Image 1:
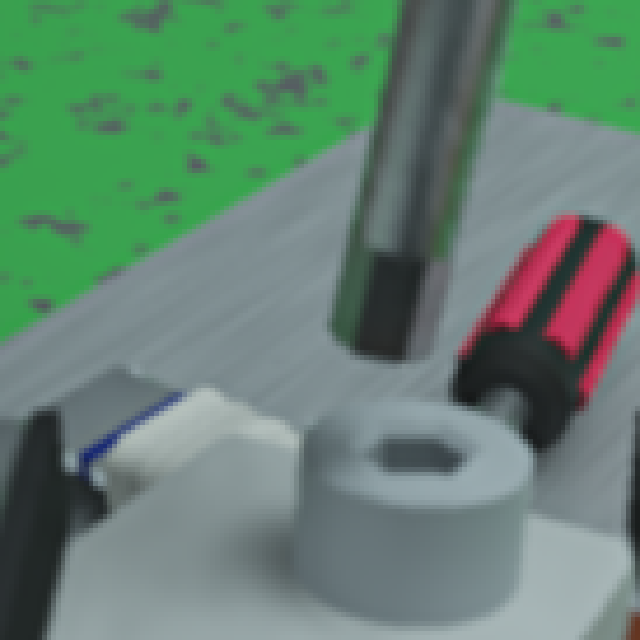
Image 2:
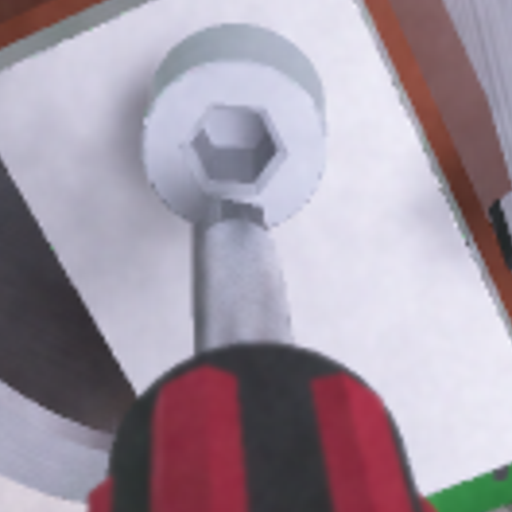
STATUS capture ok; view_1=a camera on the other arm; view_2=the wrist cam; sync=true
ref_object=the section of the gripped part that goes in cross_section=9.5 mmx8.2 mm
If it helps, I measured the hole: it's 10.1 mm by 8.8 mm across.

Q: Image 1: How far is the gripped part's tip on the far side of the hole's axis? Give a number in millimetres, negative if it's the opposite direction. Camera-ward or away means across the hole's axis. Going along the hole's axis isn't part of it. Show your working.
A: Image 1: tip at (378, 348), hole at (416, 447)
Image 2: tip at (233, 236), hole at (234, 150)
Let g be the gap along the axis, d the offset away from image 1's camera, and s the offset to the right in image 1
s ≈ -4.0 mm
In image 1 it looks 8.2 mm out along the axis: 0.9 g + 0.44 d + 0.01 s = 8.2
In image 2 it looks 0.4 mm across the axis (right is positive): -0.79 d + 0.62 s = 0.4
Solving: g = 10.9 mm, d = -3.6 mm
Final answer: -3.6
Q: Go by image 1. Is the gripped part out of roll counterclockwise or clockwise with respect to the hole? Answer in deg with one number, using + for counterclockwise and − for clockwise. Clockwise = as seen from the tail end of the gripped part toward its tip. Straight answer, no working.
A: -7
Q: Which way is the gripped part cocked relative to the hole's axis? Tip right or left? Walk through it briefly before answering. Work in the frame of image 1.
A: Tip at (378, 348)
20 mm back along its center line: (429, 128)
If it were straight, that would be at (394, 127)
The difference has a component of 35.9 px right
At about 11.97 px/mm, that's 35.9 / 11.97 = 3.0 mm
Its tail end leans asin(3.0 / 20) = 9° that way, so its tip points left
Final answer: Left
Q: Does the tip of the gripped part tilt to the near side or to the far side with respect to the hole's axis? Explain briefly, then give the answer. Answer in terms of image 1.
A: If it were straight, the gripped part would be seen about 67° from end-on
It's seen about 71° from end-on
Its tail end leans 71 - 67 = 4° to the far side, so its tip points to the near side
Final answer: Near side
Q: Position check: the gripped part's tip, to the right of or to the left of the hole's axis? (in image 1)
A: Left
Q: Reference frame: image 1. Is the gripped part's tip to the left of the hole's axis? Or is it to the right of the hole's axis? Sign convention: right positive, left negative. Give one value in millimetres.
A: -4.0
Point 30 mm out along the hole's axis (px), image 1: (441, 130)
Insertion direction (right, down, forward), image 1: [-0.06, 0.94, 0.33]
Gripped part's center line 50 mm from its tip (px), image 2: (249, 399)
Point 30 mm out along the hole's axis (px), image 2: (227, 267)
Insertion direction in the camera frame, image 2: [0.00, -0.51, 0.86]
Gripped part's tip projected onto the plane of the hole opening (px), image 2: (235, 195)
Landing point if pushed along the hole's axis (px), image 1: (370, 462)
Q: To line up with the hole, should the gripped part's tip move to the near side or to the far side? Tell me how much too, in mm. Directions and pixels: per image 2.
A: Near side, 5.5 mm
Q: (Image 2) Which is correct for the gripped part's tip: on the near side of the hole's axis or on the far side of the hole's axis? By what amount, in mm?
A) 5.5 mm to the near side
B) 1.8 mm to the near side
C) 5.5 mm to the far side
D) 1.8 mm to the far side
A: C
